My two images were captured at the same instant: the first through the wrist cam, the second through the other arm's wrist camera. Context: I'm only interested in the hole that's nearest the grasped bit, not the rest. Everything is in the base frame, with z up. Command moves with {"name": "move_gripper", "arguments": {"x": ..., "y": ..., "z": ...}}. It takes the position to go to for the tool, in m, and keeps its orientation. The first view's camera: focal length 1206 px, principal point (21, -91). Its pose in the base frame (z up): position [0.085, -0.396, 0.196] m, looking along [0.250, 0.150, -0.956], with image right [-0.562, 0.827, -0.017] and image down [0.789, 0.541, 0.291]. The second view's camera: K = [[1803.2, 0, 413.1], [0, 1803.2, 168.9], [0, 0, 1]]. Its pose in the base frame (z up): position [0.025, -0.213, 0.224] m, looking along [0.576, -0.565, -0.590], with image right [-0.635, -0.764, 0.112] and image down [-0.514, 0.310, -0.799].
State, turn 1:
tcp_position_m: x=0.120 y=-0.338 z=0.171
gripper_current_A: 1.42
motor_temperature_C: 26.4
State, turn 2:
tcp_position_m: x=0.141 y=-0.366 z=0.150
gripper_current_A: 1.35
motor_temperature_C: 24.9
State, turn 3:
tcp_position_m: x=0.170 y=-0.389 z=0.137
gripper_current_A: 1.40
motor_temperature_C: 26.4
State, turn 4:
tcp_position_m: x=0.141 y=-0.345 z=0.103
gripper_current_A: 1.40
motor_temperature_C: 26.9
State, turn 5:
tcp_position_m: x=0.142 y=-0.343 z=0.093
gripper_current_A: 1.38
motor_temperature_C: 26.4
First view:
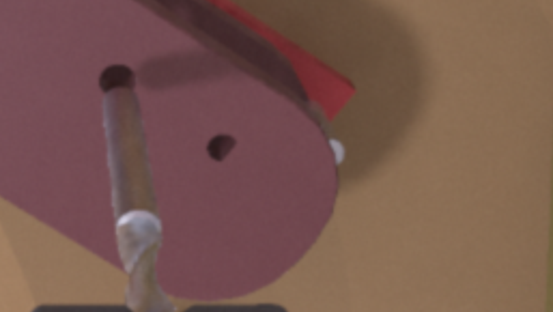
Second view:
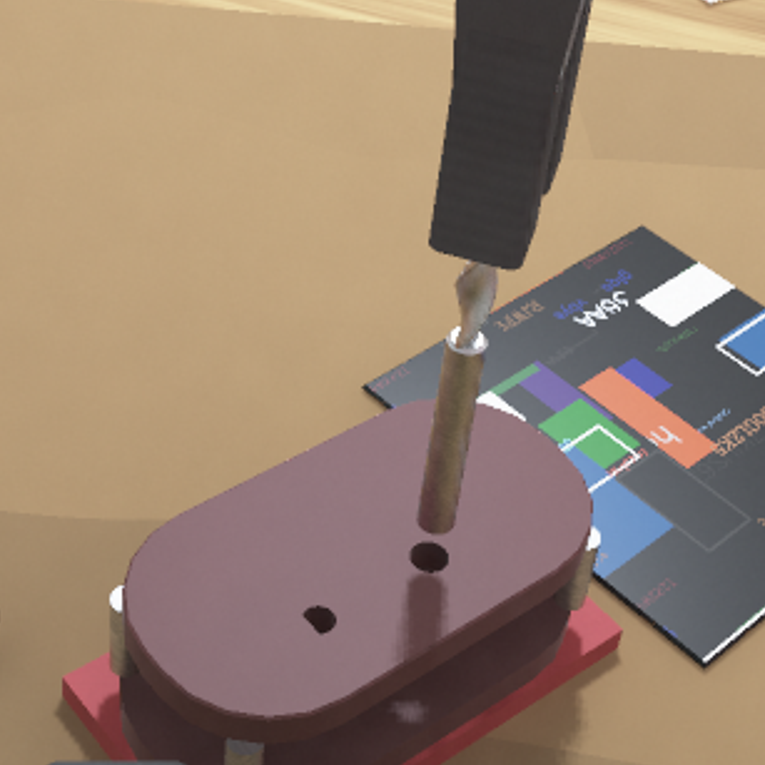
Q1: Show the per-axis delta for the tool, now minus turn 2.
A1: x=0.001 y=0.023 z=-0.057
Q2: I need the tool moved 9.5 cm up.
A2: {"name": "move_gripper", "arguments": {"x": 0.142, "y": -0.343, "z": 0.188}}
